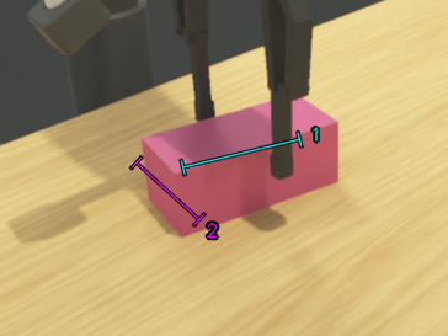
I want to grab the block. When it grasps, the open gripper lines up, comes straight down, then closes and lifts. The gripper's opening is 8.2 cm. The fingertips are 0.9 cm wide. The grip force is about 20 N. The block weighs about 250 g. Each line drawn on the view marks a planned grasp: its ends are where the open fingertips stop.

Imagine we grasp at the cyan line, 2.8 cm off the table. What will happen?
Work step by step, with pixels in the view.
Open fingertips: (182, 167) and (299, 139)
Way in: a finger hits the block at (302, 118).
Answer: A finger hits the block on the way in.
